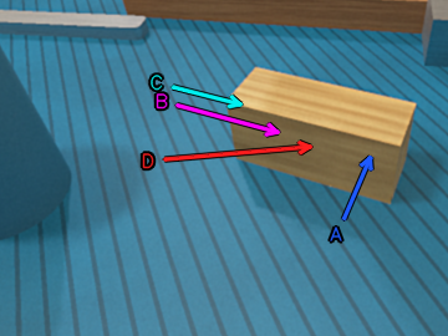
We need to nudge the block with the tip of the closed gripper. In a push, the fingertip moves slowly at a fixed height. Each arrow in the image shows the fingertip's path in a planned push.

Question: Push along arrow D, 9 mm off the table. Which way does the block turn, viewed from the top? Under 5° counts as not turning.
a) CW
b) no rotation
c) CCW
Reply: a
